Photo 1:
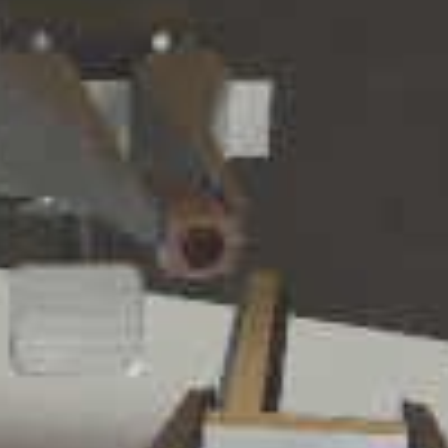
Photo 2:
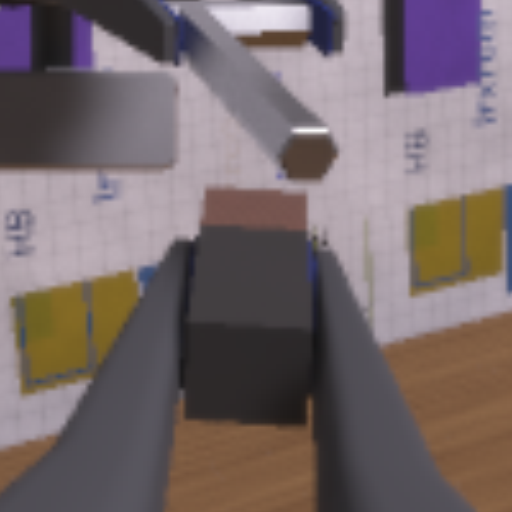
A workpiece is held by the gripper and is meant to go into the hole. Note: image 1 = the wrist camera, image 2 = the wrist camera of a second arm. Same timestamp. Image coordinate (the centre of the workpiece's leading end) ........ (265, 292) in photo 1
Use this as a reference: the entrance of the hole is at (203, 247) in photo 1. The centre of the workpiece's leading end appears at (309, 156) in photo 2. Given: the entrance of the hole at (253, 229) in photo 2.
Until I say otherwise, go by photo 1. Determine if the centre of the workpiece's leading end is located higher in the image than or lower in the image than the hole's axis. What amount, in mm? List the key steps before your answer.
Tip at (265, 292), hole at (203, 247)
Gap along the axis ≈ 18.1 mm
Pushed straight in, it lands at (239, 263)
Its miss has a component of 19.3 px down in the image
Scale that way ≈ 4.88 px/mm
Offset = 19.3 / 4.88 = 4.0 mm
So: lower, 4.0 mm
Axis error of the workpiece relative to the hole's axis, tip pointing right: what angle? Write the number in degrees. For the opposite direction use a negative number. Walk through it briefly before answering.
Tip at (265, 292)
50 mm back along its center line: (247, 406)
If it were straight, that would be at (362, 398)
The difference has a component of 109.8 px left
At about 6.59 px/mm, that's 109.8 / 6.59 = 16.7 mm
Its rear end leans asin(16.7 / 50) = 20° that way, so its tip points right
So: +20
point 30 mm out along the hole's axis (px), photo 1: (244, 295)
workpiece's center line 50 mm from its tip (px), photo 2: (208, 47)
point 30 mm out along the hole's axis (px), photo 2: (256, 148)
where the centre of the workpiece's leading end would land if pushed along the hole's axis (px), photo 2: (312, 206)
